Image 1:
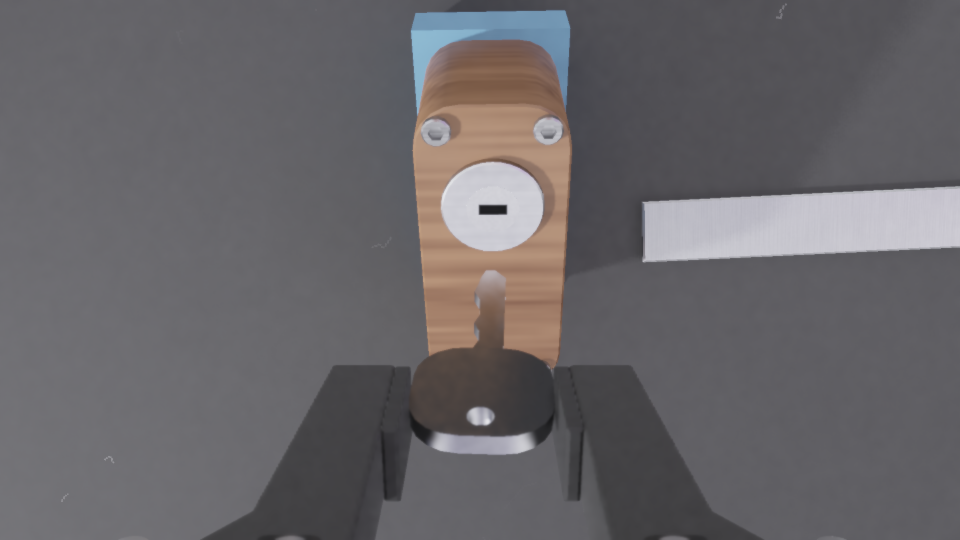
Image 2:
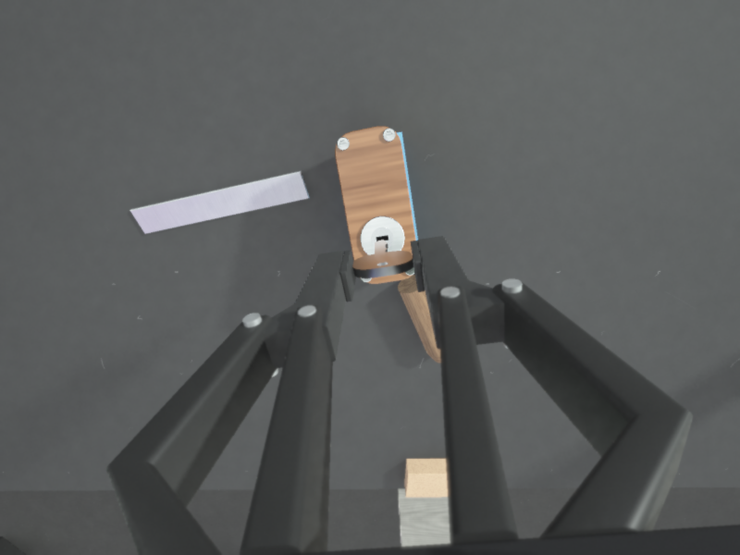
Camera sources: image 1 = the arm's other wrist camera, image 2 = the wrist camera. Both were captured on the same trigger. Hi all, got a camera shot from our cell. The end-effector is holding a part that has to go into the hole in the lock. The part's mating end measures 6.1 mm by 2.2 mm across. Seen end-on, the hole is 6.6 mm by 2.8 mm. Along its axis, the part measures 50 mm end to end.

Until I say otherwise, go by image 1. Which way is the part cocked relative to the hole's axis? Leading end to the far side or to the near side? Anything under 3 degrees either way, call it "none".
Far side

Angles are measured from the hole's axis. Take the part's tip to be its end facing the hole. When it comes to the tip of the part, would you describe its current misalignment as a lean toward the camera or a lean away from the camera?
Away

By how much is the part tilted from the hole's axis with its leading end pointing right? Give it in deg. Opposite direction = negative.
2.1

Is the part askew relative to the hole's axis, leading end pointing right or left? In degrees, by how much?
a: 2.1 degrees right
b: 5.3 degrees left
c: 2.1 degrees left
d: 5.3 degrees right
a

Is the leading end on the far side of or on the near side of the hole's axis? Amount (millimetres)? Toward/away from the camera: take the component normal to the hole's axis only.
0.1 mm to the near side
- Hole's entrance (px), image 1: (492, 209)
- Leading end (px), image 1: (490, 275)
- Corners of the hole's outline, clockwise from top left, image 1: (478, 204), (507, 204), (507, 214), (478, 215)
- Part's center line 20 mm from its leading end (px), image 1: (486, 330)
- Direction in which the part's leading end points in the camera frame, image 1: [0.04, -0.48, 0.88]
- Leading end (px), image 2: (381, 242)
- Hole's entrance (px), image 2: (382, 238)
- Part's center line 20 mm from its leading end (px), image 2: (382, 252)
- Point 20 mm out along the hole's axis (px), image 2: (380, 241)
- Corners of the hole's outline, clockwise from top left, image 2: (375, 237), (388, 234), (388, 240), (376, 242)
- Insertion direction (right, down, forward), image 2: [0.07, -0.17, 0.98]
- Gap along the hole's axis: 25.6 mm
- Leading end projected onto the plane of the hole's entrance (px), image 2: (383, 238)
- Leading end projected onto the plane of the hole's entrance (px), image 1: (490, 209)
